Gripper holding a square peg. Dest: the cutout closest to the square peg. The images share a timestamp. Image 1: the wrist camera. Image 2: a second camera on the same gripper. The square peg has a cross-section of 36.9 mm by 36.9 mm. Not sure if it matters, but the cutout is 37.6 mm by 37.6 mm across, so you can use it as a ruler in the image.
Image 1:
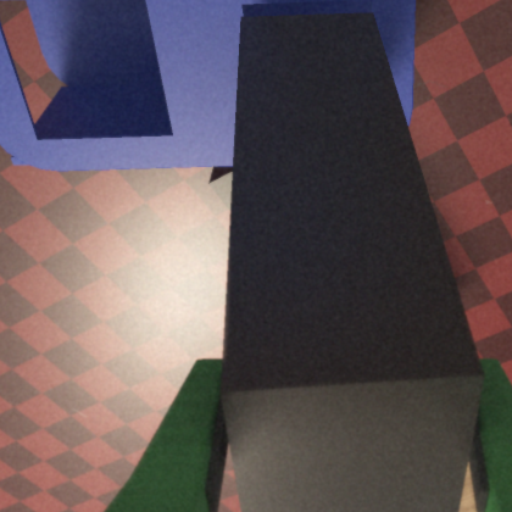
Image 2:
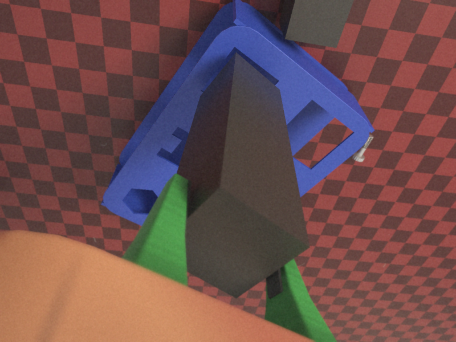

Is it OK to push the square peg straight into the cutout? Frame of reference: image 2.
Not yet. Tilt the square peg's back end 3° to the right and 5° away from the viewer, pivoting on its tip. Then guide it straight in.
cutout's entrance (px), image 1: (310, 64)
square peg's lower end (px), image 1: (309, 77)
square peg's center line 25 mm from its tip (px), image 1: (314, 118)
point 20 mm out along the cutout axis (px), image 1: (308, 93)
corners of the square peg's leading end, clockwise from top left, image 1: (240, 16), (373, 12), (370, 130), (251, 135)
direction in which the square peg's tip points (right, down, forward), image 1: [-0.09, -0.66, 0.75]
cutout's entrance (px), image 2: (239, 85)
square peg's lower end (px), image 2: (239, 92)
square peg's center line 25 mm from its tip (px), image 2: (238, 108)
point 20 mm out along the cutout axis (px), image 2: (240, 99)
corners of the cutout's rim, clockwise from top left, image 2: (234, 46), (279, 80), (243, 119), (200, 90)
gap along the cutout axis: 10 mm
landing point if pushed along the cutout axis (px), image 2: (239, 86)
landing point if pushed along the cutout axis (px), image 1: (310, 63)

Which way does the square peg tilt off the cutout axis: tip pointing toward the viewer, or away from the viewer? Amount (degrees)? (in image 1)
1° toward
